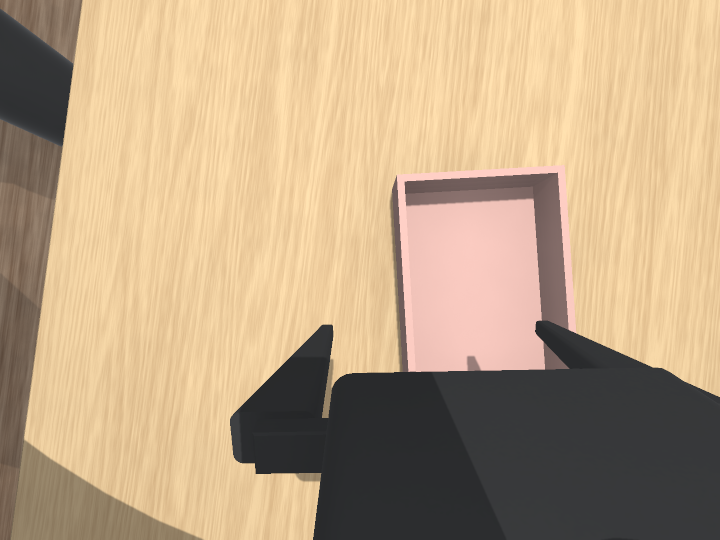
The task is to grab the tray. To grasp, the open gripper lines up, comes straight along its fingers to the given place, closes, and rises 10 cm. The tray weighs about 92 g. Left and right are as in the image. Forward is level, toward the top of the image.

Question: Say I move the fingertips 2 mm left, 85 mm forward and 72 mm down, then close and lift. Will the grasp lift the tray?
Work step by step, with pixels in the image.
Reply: Open fingertips: [337, 161] and [476, 159]
Their height above the table: 36 mm
Way in: clear.
Between the pads: nothing. They close 3 mm to the side of it.
Answer: No.
